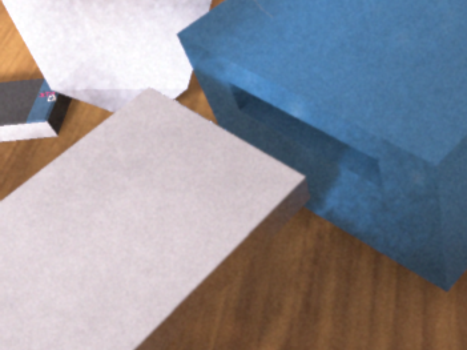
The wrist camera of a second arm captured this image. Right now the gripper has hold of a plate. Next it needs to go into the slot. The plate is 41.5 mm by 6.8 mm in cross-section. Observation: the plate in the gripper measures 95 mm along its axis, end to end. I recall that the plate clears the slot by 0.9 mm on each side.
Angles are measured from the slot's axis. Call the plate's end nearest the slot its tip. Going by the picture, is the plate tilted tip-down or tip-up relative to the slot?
tip-up

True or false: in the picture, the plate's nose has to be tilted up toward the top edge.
False

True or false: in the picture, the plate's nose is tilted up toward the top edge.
True

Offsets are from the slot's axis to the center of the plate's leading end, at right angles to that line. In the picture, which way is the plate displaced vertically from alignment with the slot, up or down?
Up

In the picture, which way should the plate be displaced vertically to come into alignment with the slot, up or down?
Down

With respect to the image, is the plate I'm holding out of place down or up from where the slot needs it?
up

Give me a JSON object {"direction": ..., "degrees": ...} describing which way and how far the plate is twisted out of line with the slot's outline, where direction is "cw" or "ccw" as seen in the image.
{"direction": "cw", "degrees": 6.0}

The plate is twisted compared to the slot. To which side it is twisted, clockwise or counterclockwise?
Clockwise

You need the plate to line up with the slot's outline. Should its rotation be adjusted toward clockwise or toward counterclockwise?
It should be adjusted toward counterclockwise.

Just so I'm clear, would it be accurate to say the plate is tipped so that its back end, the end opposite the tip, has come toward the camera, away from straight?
Yes

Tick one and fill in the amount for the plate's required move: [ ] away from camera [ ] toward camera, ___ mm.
Toward camera, 1.6 mm

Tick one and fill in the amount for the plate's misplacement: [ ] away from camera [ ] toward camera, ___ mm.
Away from camera, 1.6 mm

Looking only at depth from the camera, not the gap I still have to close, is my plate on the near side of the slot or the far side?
It's on the far side.
